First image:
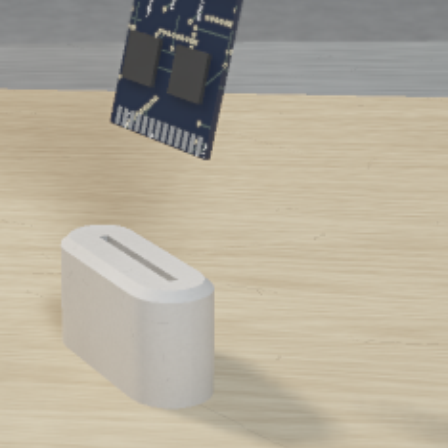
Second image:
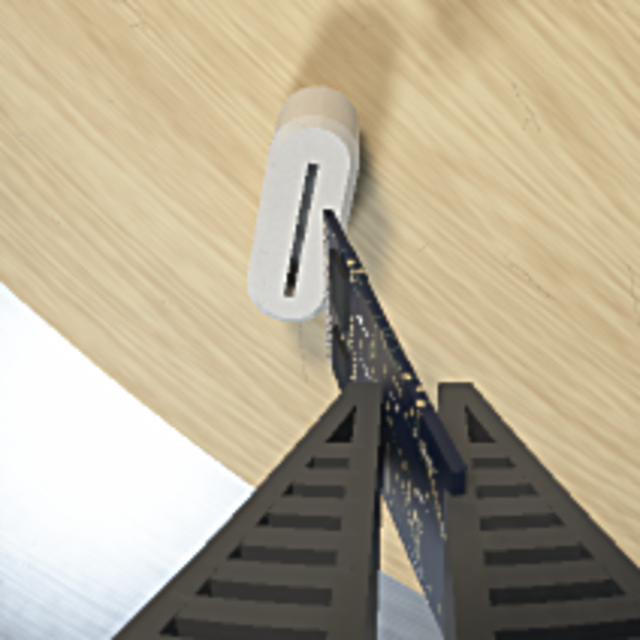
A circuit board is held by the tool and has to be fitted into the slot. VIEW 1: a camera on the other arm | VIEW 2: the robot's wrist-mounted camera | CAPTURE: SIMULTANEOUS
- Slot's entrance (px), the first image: (136, 257)
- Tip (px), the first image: (157, 140)
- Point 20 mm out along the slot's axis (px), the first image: (136, 159)
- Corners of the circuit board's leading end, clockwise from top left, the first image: (109, 122), (115, 123), (209, 160), (203, 160)
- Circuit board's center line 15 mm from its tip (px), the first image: (173, 66)
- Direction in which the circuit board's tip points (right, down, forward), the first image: [-0.18, 0.97, 0.13]
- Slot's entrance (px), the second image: (300, 232)
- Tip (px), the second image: (329, 284)
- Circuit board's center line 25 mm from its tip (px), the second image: (365, 368)
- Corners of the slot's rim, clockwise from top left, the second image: (308, 162), (318, 164), (293, 298), (283, 296)
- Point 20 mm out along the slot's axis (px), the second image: (294, 280)
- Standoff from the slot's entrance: 23 mm
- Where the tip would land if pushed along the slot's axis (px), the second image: (332, 230)
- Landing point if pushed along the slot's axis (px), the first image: (158, 250)
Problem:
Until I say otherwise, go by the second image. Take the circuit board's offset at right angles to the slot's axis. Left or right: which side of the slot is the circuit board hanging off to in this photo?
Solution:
right
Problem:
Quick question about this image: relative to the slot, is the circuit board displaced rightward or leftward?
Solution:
It's displaced rightward.
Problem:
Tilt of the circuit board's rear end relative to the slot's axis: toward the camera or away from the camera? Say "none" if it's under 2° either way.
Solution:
none
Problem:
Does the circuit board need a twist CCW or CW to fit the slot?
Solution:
It needs an 11° twist CW.
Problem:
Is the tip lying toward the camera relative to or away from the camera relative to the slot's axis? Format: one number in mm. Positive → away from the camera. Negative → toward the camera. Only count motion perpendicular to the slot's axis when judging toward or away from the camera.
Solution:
-1
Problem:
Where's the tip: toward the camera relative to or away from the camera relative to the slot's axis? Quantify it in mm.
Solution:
1 mm toward
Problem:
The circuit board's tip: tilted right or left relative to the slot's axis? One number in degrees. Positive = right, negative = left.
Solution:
-13
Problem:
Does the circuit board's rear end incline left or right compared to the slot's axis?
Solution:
Right
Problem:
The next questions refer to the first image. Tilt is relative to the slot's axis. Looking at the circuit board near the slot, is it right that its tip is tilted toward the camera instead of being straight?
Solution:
Yes
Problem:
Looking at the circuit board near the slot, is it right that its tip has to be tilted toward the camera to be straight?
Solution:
No
